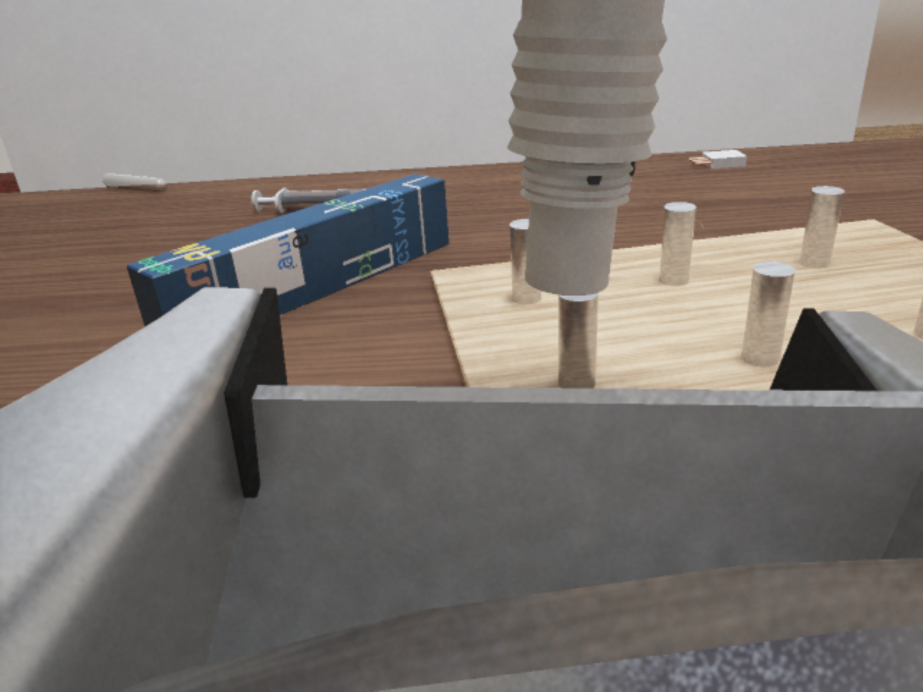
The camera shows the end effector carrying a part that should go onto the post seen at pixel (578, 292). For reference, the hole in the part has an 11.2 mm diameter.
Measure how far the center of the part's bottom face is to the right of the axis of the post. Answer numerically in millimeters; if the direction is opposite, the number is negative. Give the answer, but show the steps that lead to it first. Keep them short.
Bottom at (566, 281), post at (578, 292)
Gap along the axis ≈ 15.7 mm
Pushed straight on, it lands at (565, 342)
Its miss has a component of 11.9 px left
Scale that way ≈ 3.99 px/mm
Offset = 11.9 / 3.99 = 3.0 mm
Final answer: -3.0
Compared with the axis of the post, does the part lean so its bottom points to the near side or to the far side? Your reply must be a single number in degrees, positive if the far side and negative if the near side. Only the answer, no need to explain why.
-4
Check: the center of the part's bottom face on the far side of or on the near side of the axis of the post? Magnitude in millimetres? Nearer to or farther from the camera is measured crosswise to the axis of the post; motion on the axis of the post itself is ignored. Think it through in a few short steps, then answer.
Bottom at (566, 281), post at (578, 292)
Gap along the axis ≈ 15.7 mm
Pushed straight on, it lands at (565, 342)
Its miss has a component of 49.9 px to the near side
Scale that way ≈ 1.72 px/mm
Offset = 49.9 / 1.72 = 29.0 mm
Final answer: near side, 29.0 mm
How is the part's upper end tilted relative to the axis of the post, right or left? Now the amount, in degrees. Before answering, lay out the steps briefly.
Bottom at (566, 281)
50 mm back along its center line: (588, 40)
If it were straight, that would be at (567, 41)
The difference has a component of 20.8 px right
At about 5.23 px/mm, that's 20.8 / 5.23 = 4.0 mm
Its upper end leans asin(4.0 / 50) = 5° that way, so its bottom points left
Final answer: right, 5 degrees
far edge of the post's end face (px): (578, 285)
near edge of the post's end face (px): (578, 301)
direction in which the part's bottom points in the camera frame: [-0.02, 0.91, 0.42]
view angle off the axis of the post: 66 degrees
